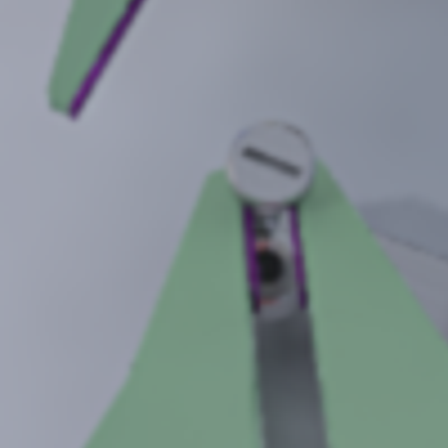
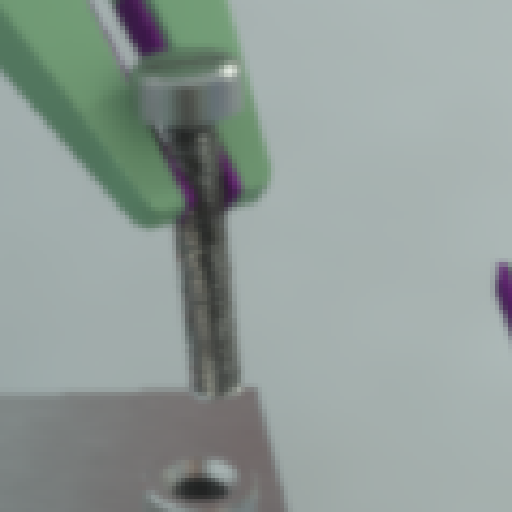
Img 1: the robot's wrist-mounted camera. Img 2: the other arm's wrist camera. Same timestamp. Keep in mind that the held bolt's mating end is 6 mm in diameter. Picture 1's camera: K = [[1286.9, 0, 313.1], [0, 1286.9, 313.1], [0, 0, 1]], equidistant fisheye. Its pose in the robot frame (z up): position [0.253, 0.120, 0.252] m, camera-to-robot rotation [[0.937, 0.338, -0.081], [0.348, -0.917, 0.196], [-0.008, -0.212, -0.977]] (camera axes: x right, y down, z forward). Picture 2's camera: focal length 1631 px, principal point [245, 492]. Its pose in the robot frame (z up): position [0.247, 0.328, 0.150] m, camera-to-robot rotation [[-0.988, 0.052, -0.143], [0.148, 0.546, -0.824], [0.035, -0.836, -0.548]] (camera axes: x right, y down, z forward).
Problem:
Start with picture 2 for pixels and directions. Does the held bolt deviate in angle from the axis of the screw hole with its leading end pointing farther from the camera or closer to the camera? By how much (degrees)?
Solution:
1.3° closer
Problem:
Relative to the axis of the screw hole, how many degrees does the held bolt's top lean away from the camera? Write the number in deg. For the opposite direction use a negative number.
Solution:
+1.3
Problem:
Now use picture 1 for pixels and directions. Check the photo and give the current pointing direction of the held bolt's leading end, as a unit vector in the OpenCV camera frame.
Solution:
[-0.08, 0.14, 0.99]
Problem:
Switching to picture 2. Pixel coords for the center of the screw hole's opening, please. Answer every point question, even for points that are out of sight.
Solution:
[200, 480]
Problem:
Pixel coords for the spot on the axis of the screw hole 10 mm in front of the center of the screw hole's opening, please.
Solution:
[202, 407]
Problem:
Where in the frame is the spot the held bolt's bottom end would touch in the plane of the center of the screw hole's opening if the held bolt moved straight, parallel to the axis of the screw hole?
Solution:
[213, 492]
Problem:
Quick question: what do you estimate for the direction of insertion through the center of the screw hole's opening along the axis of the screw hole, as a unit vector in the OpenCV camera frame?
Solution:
[-0.04, 0.84, 0.55]
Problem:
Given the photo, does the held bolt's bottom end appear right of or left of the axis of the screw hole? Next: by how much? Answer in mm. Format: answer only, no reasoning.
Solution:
1.6 mm right
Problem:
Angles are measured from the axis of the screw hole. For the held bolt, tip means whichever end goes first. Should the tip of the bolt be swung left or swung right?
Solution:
It should be swung left.
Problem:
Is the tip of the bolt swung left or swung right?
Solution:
It's swung right.
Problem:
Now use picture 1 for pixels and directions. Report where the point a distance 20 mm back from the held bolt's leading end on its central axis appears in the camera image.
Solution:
[265, 194]
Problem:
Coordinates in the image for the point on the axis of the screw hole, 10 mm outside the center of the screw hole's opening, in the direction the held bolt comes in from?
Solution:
[262, 248]
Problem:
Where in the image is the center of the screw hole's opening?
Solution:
[265, 264]
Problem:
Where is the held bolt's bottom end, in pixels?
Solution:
[260, 223]
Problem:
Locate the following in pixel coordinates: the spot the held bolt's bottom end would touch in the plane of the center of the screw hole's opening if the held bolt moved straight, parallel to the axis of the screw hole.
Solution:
[264, 246]
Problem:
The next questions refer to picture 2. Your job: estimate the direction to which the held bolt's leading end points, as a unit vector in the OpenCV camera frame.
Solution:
[0.08, 0.85, 0.53]
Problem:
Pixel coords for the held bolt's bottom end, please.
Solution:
[216, 389]
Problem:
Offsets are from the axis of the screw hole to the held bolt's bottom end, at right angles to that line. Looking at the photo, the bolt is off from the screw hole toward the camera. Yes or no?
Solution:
Yes
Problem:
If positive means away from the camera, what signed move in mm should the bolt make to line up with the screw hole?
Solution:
+2.5 mm
